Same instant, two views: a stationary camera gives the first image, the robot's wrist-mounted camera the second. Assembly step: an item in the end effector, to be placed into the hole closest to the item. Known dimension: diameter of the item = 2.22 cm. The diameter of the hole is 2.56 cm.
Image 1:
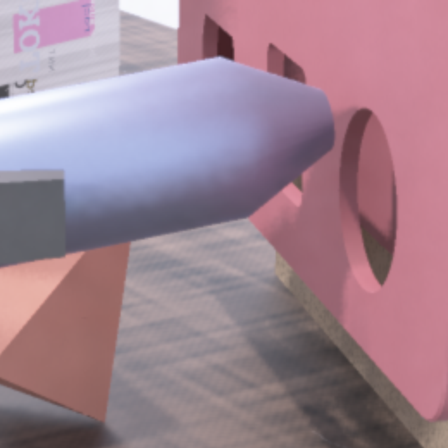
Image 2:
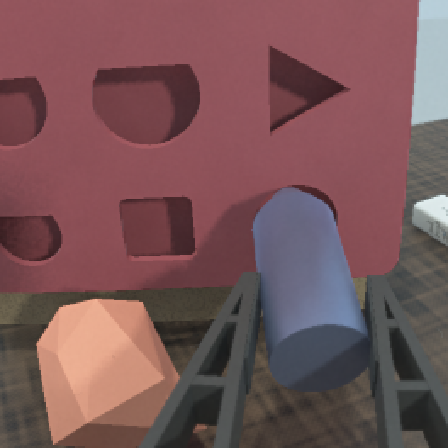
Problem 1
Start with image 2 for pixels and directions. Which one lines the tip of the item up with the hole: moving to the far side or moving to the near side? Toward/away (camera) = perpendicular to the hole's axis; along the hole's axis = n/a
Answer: far side
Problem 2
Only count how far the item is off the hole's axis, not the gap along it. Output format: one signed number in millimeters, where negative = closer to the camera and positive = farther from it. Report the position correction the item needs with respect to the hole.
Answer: 11
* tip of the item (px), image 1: x=325, y=119
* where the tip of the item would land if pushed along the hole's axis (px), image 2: x=285, y=190
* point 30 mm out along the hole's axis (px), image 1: x=156, y=214
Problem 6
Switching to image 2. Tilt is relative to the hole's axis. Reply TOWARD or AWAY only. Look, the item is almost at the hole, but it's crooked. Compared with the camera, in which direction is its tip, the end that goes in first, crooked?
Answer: TOWARD
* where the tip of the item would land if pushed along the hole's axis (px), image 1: x=364, y=117
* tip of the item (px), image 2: x=288, y=199
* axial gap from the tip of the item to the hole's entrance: 6 mm
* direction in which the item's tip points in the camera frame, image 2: [-0.14, -0.53, 0.84]
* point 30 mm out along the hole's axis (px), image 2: x=310, y=279
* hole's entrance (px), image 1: x=366, y=200
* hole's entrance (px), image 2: x=296, y=223
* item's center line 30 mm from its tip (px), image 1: x=114, y=161
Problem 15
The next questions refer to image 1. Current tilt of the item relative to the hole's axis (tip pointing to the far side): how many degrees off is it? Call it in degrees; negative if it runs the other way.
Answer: -2
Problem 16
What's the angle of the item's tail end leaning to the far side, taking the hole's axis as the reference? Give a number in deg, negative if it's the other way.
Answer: 2
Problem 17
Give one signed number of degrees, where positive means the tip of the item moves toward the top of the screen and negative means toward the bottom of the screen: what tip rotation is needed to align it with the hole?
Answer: -8
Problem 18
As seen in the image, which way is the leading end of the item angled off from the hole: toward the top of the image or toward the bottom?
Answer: top
